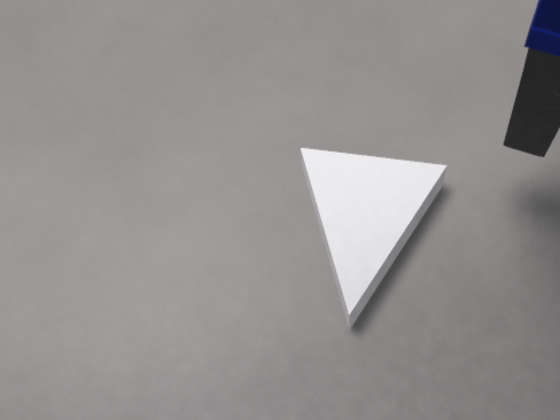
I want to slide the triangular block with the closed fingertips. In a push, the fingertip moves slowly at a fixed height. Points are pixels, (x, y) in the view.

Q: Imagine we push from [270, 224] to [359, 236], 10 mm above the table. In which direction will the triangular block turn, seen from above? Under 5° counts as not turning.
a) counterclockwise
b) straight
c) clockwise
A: a
